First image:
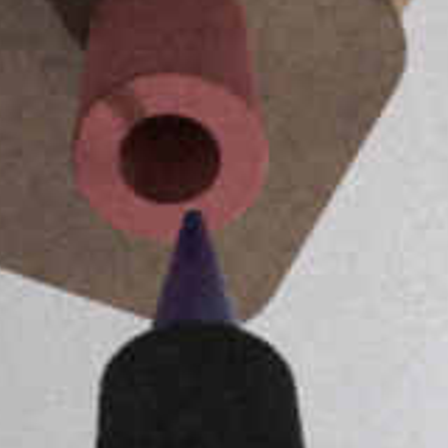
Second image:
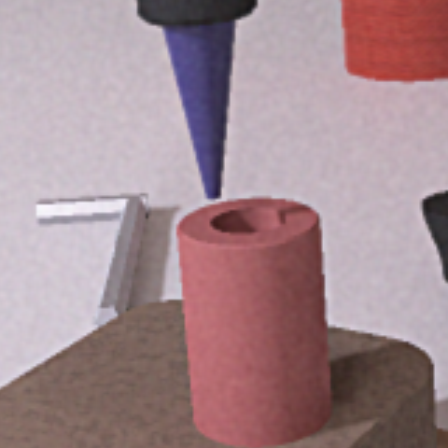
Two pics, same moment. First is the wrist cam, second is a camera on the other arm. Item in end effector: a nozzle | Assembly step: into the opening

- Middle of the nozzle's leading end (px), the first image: [193, 217]
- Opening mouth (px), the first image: [169, 160]
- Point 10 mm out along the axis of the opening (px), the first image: [169, 213]
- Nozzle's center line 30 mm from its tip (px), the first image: [199, 426]
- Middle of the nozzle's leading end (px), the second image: [213, 197]
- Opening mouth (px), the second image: [248, 220]
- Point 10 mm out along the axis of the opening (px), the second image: [243, 153]
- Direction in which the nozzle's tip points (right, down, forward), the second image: [0.08, 0.97, 0.23]
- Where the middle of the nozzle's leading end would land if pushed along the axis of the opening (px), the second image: [216, 226]
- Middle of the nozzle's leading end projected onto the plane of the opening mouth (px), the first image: [192, 195]
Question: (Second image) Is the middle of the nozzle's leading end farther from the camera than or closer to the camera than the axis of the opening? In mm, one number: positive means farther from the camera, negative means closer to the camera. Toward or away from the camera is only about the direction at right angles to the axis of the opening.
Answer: -1.6
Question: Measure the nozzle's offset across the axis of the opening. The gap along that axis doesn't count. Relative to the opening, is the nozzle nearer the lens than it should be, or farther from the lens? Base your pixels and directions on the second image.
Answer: Nearer
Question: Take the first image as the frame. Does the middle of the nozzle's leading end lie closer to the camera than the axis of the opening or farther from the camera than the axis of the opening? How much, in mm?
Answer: Farther, 4.3 mm
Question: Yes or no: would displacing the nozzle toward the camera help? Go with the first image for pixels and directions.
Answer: Yes
